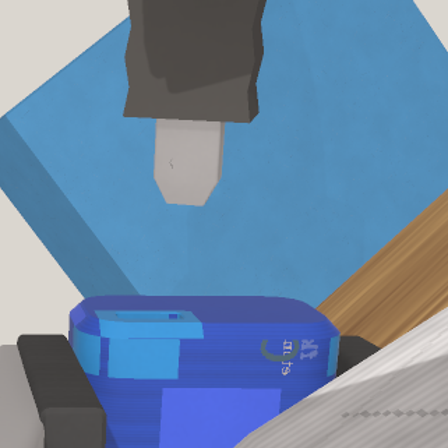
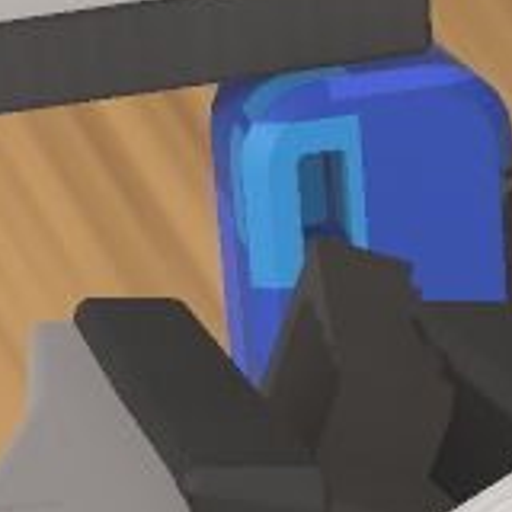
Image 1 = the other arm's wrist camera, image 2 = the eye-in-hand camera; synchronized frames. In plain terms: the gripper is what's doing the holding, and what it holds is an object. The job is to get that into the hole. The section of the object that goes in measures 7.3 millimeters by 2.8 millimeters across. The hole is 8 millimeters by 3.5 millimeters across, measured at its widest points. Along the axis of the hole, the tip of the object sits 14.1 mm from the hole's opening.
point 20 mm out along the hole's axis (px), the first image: (158, 148)
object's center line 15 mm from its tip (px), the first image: (193, 69)

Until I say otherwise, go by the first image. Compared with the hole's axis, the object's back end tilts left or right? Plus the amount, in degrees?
0°
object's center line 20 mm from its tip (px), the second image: (334, 399)
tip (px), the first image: (185, 202)
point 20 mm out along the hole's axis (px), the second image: (388, 285)
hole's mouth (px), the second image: (326, 207)

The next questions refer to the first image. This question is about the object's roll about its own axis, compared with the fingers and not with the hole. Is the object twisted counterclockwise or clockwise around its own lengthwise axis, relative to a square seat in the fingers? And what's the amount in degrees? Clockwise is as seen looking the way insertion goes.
14° clockwise
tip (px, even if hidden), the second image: (318, 308)
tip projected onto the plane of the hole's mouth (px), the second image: (280, 252)
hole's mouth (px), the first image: (149, 315)
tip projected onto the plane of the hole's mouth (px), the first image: (178, 321)

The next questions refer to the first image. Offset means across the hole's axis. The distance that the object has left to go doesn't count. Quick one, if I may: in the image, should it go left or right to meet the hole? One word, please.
left

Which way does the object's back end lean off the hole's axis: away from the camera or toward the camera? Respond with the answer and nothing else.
toward

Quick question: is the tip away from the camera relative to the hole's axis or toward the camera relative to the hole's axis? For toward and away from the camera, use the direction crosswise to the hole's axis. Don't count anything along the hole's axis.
toward

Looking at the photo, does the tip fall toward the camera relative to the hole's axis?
yes

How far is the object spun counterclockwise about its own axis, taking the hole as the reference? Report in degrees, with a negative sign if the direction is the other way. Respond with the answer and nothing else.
-23
